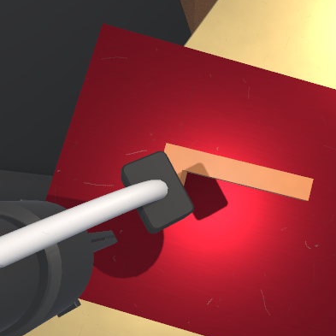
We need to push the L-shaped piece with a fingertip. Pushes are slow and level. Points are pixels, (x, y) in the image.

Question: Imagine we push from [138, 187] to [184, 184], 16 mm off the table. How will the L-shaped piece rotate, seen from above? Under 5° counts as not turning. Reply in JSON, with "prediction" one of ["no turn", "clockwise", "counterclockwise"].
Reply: {"prediction": "no turn"}

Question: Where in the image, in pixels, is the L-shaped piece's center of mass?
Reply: [219, 178]

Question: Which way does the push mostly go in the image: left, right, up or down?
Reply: right
